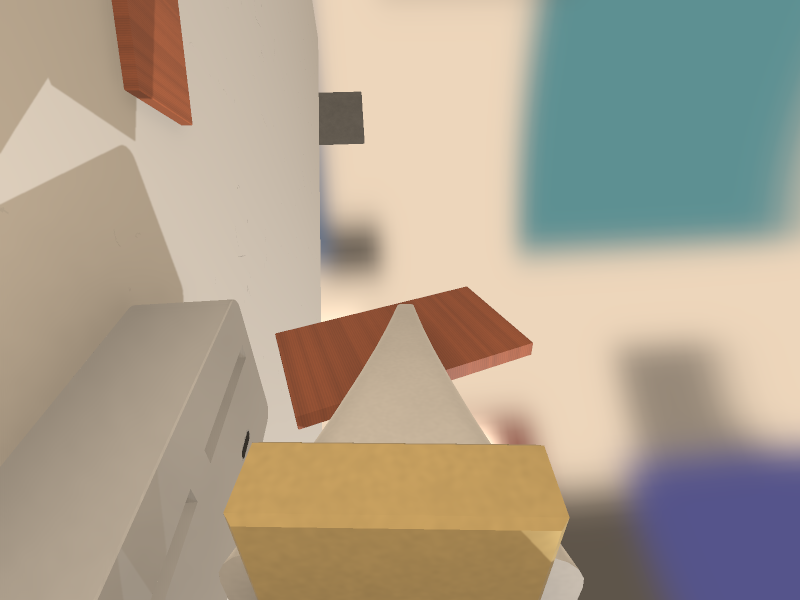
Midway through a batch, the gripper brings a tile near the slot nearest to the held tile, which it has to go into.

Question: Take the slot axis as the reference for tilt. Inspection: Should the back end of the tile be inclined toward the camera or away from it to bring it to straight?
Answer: The back end should be inclined 12° toward the camera.
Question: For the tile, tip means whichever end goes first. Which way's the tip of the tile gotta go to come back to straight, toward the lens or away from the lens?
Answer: Away
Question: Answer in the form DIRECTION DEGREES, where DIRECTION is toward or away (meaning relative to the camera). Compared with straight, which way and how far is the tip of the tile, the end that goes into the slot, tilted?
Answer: toward 12
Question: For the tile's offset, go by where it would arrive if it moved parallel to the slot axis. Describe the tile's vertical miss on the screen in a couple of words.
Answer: Too far up
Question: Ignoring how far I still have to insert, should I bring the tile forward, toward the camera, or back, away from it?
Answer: I should bring it back.
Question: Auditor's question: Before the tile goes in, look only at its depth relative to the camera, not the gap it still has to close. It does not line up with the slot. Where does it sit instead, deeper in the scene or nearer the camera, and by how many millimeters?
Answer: Nearer the camera, 2.7 mm
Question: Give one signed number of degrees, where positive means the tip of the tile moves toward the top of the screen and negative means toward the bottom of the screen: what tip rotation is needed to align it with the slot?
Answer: 12
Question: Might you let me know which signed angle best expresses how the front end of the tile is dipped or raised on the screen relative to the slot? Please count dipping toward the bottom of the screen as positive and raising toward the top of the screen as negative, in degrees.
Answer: +12°
